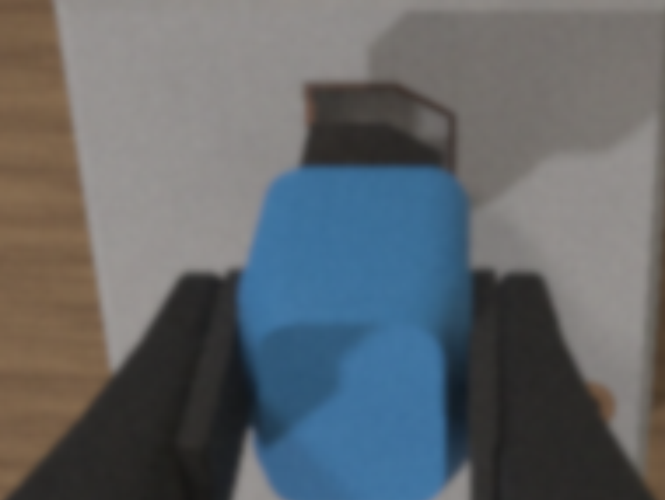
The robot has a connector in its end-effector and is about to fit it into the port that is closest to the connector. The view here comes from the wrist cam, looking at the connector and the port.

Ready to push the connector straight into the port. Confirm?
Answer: Yes. It's lined up and straight, so guide it straight in.

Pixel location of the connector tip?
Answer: (378, 212)

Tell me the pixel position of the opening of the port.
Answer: (383, 180)

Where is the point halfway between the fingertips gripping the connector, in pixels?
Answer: (364, 321)

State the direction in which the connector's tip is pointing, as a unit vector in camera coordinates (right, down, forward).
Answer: [0.00, -0.52, 0.86]

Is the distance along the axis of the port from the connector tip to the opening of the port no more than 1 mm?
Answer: No

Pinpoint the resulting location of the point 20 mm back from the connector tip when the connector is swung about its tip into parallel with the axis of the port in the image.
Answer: (365, 320)

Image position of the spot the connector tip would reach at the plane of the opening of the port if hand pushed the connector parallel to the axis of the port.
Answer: (382, 182)

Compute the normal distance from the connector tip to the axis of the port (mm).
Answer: 0.2 mm
